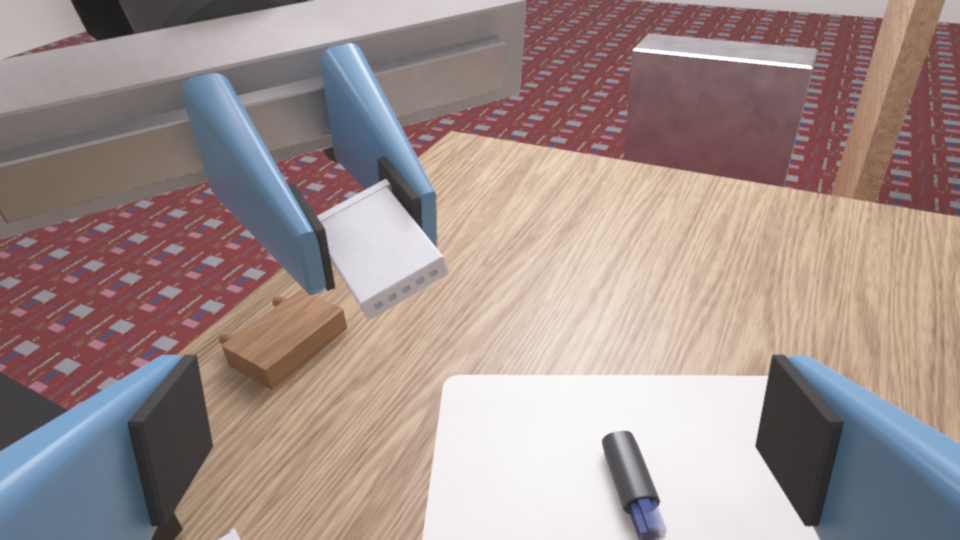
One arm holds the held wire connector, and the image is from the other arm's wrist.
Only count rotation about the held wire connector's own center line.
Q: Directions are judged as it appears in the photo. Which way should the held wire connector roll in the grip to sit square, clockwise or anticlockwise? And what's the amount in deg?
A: Clockwise, 13.9°
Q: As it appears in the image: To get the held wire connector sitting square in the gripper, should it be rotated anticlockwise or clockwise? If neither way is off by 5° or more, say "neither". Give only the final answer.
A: Clockwise
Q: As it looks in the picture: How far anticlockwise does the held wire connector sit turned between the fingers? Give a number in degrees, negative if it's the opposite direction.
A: +13.9
